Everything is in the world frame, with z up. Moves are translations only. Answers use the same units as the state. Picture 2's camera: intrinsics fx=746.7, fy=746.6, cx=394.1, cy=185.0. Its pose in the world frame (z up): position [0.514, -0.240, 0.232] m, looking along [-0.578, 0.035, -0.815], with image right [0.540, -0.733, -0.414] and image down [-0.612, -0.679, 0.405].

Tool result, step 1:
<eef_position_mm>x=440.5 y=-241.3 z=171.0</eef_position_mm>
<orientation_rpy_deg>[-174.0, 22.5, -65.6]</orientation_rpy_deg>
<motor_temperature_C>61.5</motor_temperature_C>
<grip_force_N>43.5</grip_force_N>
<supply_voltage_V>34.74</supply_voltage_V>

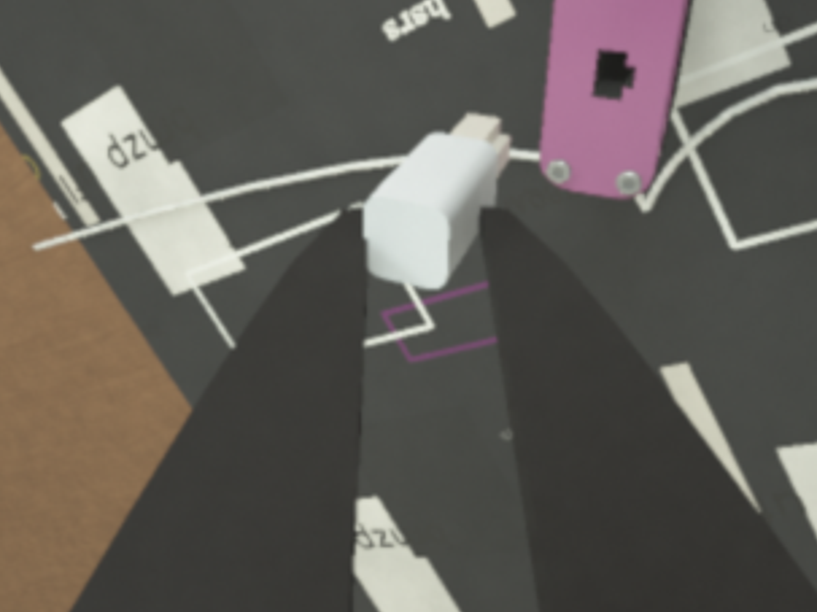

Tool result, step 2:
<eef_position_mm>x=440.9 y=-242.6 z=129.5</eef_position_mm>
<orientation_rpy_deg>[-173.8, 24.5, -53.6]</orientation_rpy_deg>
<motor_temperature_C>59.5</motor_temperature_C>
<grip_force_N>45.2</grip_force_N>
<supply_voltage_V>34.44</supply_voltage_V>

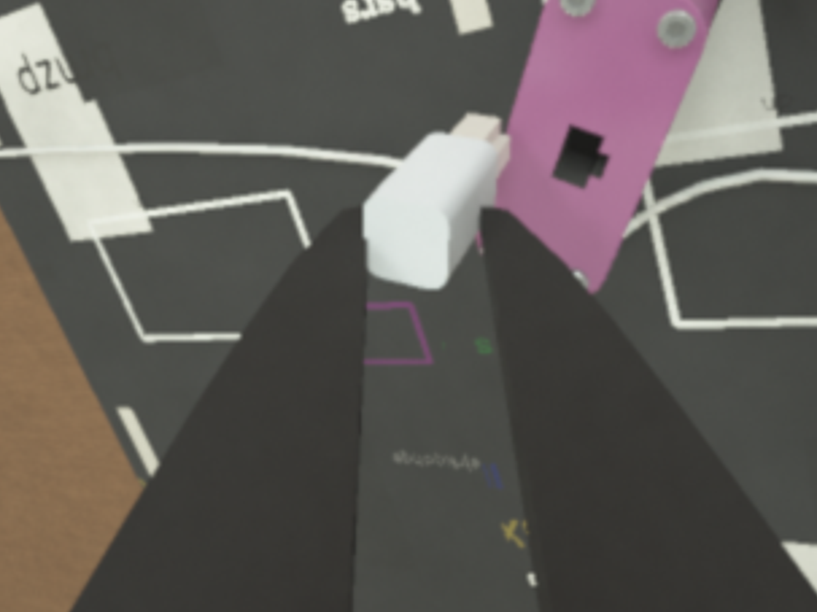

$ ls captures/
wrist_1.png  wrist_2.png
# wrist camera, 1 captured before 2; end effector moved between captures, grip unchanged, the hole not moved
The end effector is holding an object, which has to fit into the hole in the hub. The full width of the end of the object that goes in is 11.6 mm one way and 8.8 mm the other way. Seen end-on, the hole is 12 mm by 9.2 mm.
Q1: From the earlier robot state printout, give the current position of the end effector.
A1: x=440.9 y=-242.6 z=129.5

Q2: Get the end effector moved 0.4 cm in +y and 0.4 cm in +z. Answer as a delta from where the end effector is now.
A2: x=0.0 y=4.0 z=4.0

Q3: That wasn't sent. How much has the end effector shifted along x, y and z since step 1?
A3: x=0.4 y=-1.3 z=-41.5
